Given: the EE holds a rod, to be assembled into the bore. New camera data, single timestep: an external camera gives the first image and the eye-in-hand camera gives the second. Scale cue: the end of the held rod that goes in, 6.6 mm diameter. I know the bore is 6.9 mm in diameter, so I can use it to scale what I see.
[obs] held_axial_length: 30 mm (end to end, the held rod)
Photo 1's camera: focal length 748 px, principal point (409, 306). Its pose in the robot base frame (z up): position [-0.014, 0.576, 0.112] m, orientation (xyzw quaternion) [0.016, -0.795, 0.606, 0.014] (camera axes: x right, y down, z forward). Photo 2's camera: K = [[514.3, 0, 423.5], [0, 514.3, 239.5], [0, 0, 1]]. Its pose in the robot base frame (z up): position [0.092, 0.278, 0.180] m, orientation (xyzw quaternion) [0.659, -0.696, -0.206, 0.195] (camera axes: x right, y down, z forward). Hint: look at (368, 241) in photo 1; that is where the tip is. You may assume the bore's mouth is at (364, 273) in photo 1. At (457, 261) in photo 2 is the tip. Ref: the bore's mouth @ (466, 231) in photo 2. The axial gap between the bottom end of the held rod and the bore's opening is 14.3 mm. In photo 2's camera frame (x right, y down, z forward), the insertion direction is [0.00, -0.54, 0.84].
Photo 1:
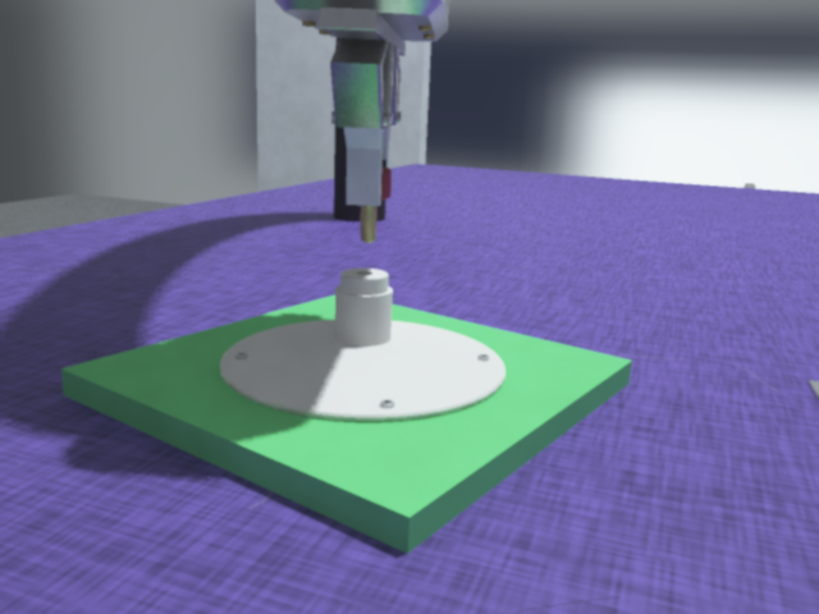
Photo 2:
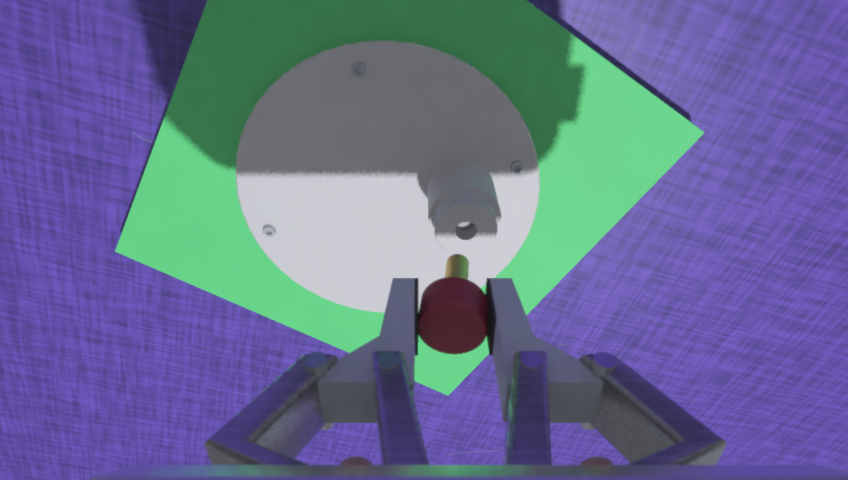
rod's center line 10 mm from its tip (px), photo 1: (368, 217)
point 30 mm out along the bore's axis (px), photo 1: (366, 201)
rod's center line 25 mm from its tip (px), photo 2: (452, 317)
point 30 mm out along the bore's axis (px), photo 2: (473, 290)
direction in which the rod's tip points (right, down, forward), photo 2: [0.11, -0.55, 0.83]
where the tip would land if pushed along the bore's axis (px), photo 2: (455, 235)
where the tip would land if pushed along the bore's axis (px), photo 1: (367, 275)
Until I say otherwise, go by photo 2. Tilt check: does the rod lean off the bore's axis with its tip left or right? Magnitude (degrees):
right, 6°
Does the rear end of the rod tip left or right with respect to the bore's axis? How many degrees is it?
left, 6°
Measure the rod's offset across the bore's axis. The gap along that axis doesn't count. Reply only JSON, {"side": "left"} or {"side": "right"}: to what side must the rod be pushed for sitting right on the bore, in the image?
{"side": "right"}
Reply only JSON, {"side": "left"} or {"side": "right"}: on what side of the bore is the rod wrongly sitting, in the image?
{"side": "left"}
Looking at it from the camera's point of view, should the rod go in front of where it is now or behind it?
front
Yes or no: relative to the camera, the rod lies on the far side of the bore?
Yes
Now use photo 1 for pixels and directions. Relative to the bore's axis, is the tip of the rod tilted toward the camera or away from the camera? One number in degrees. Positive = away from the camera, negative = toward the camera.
6
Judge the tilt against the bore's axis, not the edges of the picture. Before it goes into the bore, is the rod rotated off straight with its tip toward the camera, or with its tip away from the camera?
It's rotated with its tip away from the camera.
